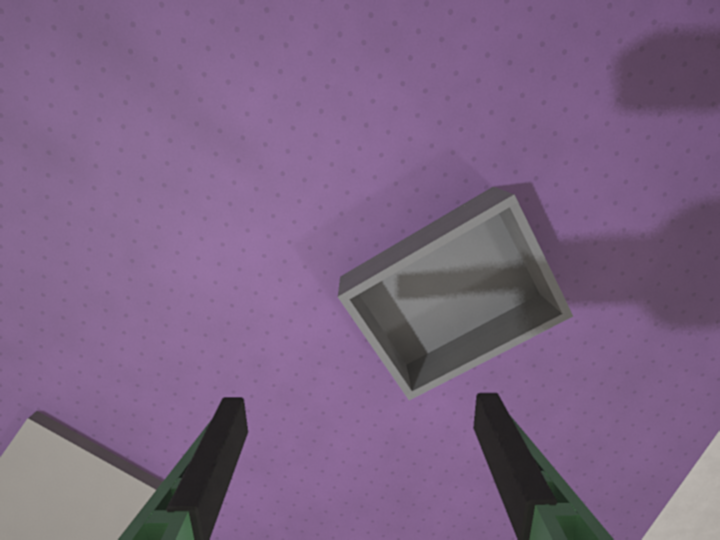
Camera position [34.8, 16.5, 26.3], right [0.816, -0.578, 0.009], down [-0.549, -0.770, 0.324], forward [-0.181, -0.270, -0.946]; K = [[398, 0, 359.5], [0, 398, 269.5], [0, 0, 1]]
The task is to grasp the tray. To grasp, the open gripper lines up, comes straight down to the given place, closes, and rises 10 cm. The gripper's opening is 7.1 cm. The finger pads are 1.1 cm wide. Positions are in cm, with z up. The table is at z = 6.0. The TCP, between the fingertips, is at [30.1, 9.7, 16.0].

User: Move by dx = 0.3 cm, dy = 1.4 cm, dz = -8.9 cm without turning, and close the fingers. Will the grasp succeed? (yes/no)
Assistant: yes

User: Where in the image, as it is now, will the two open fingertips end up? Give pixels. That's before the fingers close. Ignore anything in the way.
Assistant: [279, 276] and [417, 274]
